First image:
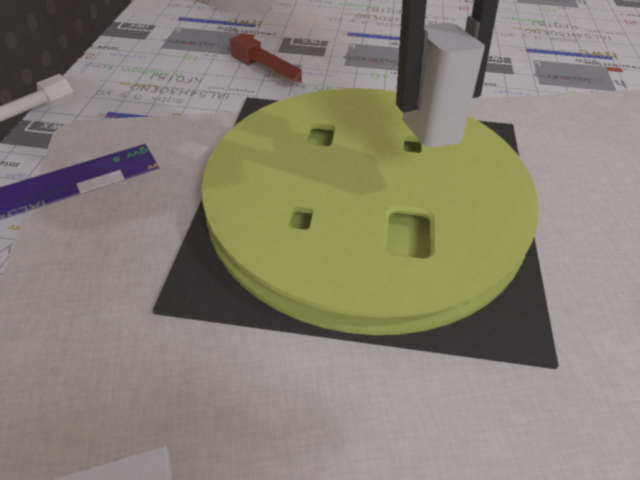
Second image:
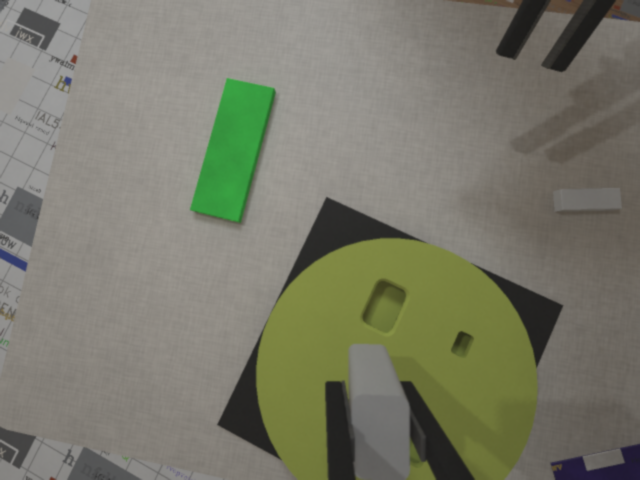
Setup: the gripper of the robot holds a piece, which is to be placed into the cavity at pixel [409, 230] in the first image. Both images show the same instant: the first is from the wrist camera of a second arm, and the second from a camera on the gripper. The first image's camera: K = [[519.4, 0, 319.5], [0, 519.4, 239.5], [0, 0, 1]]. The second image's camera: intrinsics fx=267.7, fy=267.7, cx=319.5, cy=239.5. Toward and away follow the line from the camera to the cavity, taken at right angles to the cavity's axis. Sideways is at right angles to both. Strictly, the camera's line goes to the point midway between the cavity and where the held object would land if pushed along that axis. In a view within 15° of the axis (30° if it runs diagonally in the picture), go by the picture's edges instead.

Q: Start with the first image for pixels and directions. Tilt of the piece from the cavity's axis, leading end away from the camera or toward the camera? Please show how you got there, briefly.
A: Leading end at [431, 129]
50 mm back along its center line: [449, 36]
If it were straight, that would be at [450, 40]
The difference has a component of 4.2 px away from the camera
At about 0.97 px/mm, that's 4.2 / 0.97 = 4.3 mm
Its rear end leans asin(4.3 / 50) = 5° that way, so its leading end points toward the camera
=> toward
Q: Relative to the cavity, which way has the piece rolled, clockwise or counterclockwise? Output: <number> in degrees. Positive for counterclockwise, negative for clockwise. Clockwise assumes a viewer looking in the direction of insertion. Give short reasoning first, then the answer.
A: Across its leading end, its midline runs from [412, 131] to [449, 126]
Matched to the cavity, that would run from [410, 127] to [451, 131]
So it's rolled about 26° counterclockwise
=> 26
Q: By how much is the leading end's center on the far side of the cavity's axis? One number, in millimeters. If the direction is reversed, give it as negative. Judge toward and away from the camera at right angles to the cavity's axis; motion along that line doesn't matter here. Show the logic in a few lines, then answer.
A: The first image: leading end at [431, 129], cavity at [409, 230]
The second image: leading end at [367, 373], cavity at [385, 307]
Let g be the gap along the axis, d the offset away from the first image's camera, and s the offset to the right in the first image
s ≈ -0.3 mm
In the first image it looks 56.3 mm out along the axis: 0.71 g + 0.71 d = 56.3
In the second image it looks 35.0 mm across the axis (down is positive): 0.99 d + 0.17 s = 35.0
Solving: g = 43.9 mm, d = 35.4 mm
=> 35.4
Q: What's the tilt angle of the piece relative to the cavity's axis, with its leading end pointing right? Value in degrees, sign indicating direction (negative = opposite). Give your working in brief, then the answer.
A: Leading end at [431, 129]
50 mm back along its center line: [449, 36]
If it were straight, that would be at [450, 40]
The difference has a component of 1.8 px left
At about 2.14 px/mm, that's 1.8 / 2.14 = 0.8 mm
Its rear end leans asin(0.8 / 50) = 1° that way, so its leading end points right
=> 1
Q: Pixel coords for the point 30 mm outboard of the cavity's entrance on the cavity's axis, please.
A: [418, 190]
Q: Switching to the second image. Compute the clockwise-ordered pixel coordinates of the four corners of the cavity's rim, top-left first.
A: [380, 278], [409, 292], [390, 336], [360, 321]
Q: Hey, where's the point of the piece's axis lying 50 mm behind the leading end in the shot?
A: [380, 437]
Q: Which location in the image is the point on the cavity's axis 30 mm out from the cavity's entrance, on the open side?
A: [394, 315]
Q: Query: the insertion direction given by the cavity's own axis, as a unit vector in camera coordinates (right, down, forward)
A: [0.05, 0.07, 1.00]
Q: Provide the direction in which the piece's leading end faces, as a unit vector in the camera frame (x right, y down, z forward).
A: [0.08, -0.01, 1.00]
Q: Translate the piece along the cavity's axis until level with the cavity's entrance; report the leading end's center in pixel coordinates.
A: [360, 348]
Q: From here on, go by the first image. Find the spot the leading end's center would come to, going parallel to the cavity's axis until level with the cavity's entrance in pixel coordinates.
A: [417, 190]
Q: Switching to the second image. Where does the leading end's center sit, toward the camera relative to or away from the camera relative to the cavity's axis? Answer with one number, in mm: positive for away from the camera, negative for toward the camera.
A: 16.6
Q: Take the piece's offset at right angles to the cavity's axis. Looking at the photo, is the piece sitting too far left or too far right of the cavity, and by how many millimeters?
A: Too far left, 31.5 mm
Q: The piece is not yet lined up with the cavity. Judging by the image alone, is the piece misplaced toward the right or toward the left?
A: Toward the left
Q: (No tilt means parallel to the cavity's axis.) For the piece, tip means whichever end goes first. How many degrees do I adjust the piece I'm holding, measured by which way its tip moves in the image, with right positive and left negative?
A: -4°
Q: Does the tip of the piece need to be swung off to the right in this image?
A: No.
